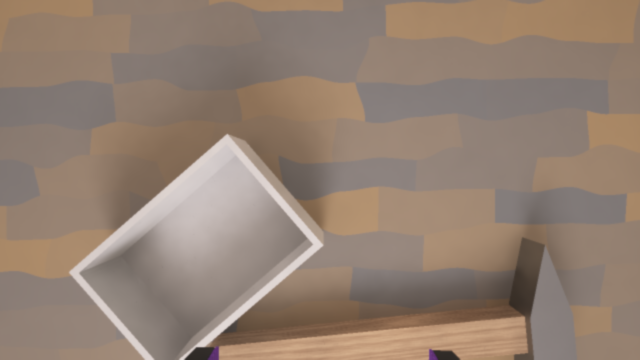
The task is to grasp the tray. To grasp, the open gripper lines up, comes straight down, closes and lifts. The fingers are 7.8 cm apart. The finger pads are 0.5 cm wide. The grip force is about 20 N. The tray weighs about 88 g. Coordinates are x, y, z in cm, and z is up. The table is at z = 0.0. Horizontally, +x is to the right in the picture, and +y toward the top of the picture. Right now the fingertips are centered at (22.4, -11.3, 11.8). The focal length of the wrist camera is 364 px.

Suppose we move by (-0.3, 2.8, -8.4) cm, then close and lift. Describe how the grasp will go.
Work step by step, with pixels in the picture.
Open fingertips: (253, 237) and (383, 238)
Their height above the table: 3.4 cm
Way in: clear.
The fingers overlap it by 1.2 cm from their tips.
Width at the pads: 0.8 cm
Once gripped, the pads press on it about 20° from head-on.
Weight: about 88 g
Center of mass: (211, 248), 7.0 cm horizontally from the middle of where it's gripped
The pads can hold that.
Answer: It's held firmly, and lifts cleanly.

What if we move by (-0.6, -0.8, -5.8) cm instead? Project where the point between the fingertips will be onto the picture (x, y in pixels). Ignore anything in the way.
(312, 313)
